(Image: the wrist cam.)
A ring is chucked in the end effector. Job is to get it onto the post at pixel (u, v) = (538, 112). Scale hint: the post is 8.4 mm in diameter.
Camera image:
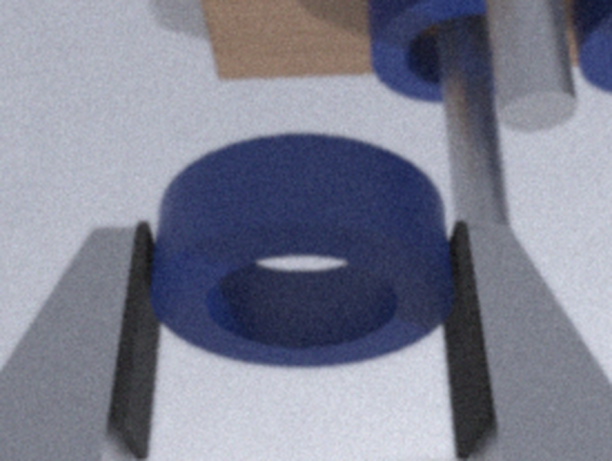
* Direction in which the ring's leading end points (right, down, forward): [0.00, -0.86, 0.50]

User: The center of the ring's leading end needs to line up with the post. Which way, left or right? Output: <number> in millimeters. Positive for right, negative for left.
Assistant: 26.5

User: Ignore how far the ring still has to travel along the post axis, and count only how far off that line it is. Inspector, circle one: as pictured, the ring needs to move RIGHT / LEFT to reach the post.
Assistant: Right
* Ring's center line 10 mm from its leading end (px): (301, 304)
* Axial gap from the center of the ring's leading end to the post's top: 11.5 mm
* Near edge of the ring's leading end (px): (273, 132)
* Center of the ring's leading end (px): (301, 223)
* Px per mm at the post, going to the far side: 4.8

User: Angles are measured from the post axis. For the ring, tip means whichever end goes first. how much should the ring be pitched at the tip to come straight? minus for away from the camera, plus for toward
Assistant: +10°

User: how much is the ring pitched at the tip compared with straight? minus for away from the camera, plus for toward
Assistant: -10°
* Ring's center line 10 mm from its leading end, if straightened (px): (303, 311)
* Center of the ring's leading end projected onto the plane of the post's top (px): (299, 131)
